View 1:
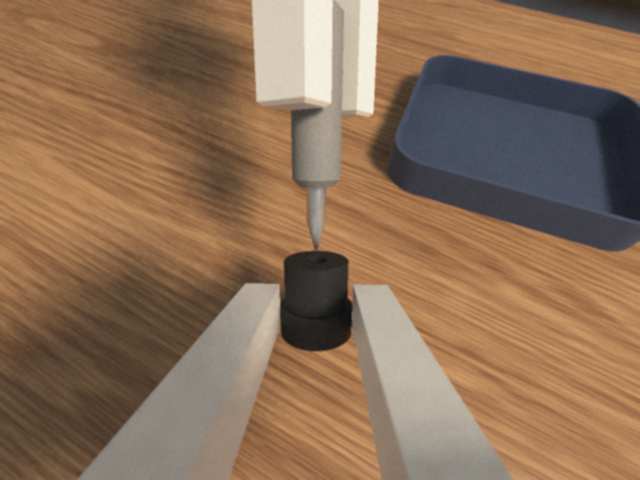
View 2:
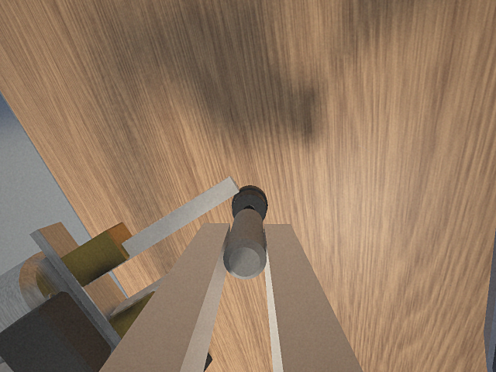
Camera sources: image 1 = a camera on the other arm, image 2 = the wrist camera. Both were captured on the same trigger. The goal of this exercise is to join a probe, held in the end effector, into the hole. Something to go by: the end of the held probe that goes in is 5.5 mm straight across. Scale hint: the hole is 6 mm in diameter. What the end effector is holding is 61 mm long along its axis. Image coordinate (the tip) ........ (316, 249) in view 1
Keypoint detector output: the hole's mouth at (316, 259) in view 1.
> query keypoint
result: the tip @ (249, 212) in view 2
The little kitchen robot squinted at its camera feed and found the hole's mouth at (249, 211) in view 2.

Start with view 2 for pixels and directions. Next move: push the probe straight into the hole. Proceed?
Yes. It's lined up and straight, so push it straight in.
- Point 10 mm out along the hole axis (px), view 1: (316, 226)
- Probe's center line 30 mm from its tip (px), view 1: (316, 141)
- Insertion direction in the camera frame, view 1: [0.00, 0.96, 0.27]
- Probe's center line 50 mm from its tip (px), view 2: (245, 247)
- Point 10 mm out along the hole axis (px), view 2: (248, 215)
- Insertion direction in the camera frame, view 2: [0.03, -0.16, 0.99]
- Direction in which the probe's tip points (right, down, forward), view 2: [0.03, -0.16, 0.99]
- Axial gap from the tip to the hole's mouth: 3.0 mm
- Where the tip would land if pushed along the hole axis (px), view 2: (249, 211)
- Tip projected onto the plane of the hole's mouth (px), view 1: (316, 259)
